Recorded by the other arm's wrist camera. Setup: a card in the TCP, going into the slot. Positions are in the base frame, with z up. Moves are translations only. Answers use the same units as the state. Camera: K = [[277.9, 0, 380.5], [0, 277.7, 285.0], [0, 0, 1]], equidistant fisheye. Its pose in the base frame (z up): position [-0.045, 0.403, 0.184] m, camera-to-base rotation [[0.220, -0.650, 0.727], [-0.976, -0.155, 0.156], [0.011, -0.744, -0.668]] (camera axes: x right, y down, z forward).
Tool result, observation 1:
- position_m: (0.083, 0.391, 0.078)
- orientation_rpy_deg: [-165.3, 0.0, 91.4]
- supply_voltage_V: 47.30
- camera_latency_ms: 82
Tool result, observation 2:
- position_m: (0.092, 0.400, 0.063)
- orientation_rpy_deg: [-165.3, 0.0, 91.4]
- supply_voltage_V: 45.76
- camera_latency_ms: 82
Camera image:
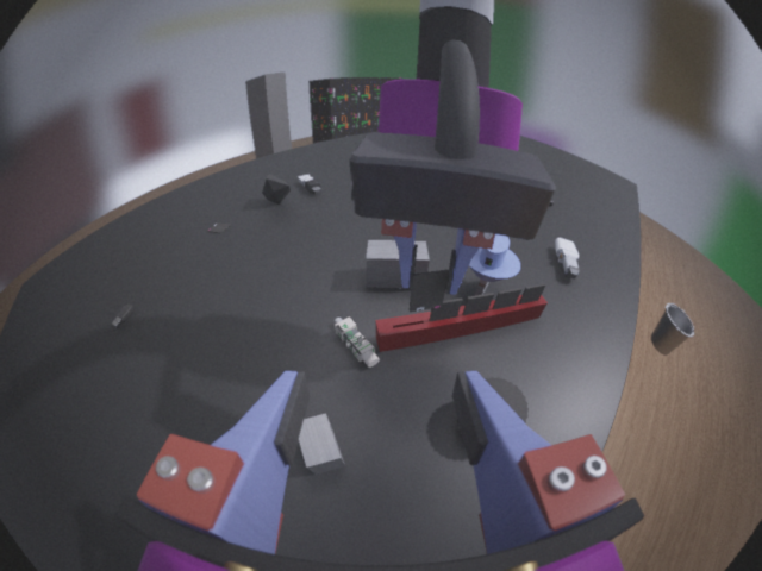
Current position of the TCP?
(0.092, 0.400, 0.063)

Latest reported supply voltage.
45.76 V

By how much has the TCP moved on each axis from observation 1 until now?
(0.009, 0.009, -0.015)

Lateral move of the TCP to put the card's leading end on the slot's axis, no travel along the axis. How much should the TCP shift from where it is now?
(0.002, 0.011, 0.000)
